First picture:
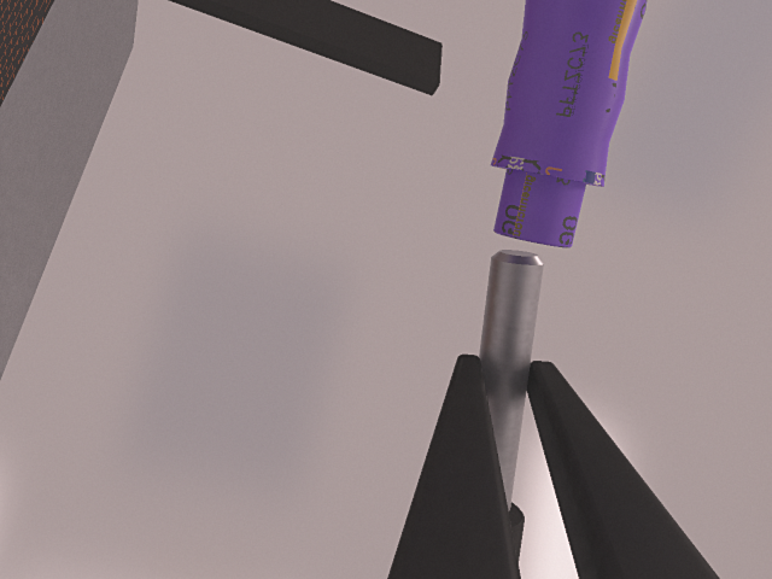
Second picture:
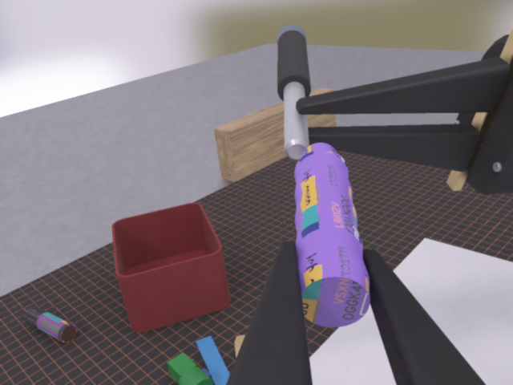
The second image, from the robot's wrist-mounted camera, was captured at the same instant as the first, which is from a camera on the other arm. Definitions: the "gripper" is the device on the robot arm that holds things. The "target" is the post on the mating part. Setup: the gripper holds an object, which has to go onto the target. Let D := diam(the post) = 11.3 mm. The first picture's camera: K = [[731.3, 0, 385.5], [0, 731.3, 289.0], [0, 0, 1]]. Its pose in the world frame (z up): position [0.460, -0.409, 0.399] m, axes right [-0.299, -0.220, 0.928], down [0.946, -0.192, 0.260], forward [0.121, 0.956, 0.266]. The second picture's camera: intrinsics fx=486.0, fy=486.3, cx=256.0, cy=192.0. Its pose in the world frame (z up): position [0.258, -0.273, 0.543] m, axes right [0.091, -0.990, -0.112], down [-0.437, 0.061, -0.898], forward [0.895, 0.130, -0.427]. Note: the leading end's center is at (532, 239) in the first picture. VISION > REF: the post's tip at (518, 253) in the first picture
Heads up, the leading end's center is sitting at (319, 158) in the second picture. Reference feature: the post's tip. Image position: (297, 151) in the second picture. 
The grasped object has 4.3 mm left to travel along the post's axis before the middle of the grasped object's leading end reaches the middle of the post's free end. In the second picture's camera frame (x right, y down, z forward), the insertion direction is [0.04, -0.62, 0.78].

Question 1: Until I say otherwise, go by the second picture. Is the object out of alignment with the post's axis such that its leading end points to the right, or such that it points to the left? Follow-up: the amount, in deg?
Right, 1 degree
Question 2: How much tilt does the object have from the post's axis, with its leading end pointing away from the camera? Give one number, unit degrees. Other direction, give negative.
6
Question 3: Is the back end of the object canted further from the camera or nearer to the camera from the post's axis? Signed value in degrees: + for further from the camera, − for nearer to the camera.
-6
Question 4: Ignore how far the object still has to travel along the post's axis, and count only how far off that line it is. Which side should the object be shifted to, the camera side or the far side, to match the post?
The camera side, 2 mm.
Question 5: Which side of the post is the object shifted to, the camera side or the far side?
The far side, 2 mm.
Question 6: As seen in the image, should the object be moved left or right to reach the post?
Left
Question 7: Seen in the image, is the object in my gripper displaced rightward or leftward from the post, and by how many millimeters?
Rightward, 10 mm
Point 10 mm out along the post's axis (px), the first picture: (524, 206)
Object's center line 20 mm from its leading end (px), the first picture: (554, 139)
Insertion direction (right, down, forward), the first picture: [-0.09, 0.98, 0.20]
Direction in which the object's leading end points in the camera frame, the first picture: [-0.19, 0.97, 0.17]
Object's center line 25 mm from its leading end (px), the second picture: (322, 188)
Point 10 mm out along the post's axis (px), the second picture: (297, 164)
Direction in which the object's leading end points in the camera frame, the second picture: [0.06, -0.54, 0.84]
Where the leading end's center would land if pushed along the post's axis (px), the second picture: (319, 153)
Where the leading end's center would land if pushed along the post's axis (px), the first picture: (529, 260)
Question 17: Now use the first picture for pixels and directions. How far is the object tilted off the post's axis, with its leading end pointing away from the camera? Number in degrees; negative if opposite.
-3
